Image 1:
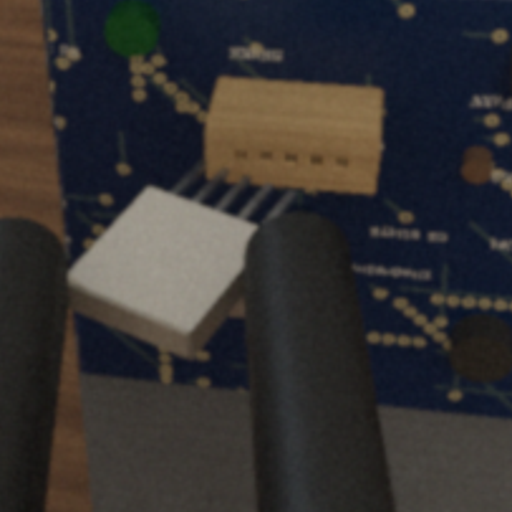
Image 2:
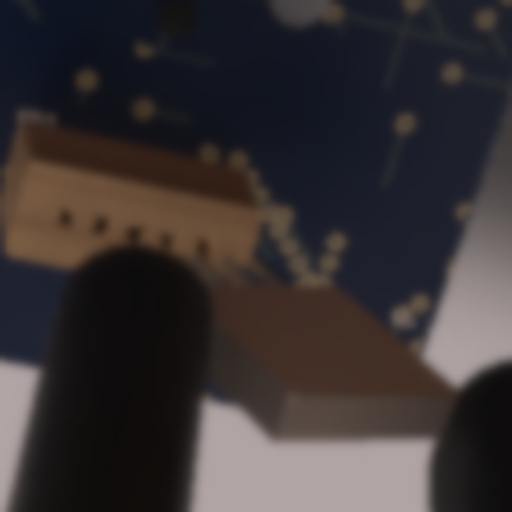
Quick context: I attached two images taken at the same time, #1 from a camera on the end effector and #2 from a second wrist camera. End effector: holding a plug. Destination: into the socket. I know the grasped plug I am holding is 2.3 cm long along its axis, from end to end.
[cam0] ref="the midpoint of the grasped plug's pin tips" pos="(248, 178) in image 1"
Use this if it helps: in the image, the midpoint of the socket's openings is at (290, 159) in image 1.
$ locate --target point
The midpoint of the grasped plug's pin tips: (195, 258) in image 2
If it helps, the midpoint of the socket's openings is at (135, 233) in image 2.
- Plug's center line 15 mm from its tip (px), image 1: (169, 268)
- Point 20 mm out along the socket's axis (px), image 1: (265, 295)
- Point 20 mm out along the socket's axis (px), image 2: (173, 358)
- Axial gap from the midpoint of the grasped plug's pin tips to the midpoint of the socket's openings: 3 mm
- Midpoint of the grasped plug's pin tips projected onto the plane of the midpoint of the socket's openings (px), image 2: (188, 240)
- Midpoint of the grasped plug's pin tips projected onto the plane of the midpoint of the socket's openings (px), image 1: (252, 158)
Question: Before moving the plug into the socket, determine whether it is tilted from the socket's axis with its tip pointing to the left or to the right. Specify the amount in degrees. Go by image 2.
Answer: Left, 18 deg
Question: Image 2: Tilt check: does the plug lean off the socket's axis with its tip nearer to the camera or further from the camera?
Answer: Nearer
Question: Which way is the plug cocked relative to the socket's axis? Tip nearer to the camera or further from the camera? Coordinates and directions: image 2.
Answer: Nearer
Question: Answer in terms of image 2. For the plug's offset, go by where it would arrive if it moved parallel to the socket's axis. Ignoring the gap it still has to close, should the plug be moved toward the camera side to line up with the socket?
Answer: Yes
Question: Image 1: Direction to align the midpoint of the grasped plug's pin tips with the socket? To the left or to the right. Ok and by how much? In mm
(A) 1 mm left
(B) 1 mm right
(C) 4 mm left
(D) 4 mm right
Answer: D
